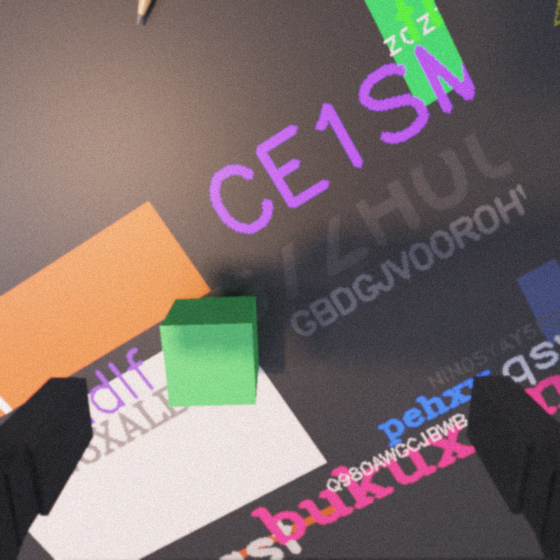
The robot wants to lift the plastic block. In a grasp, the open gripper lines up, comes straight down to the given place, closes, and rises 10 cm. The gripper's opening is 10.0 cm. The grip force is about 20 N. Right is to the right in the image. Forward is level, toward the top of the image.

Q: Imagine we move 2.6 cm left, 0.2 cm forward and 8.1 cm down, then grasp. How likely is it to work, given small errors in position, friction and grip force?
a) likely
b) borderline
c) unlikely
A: b

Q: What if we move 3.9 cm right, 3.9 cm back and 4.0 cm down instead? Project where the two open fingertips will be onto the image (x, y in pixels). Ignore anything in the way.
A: [249, 442] and [525, 441]

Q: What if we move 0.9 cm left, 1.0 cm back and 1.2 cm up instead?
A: [43, 469] and [446, 467]

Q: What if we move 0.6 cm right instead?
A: [112, 407] and [490, 405]

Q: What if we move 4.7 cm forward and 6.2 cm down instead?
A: [137, 194] and [422, 193]
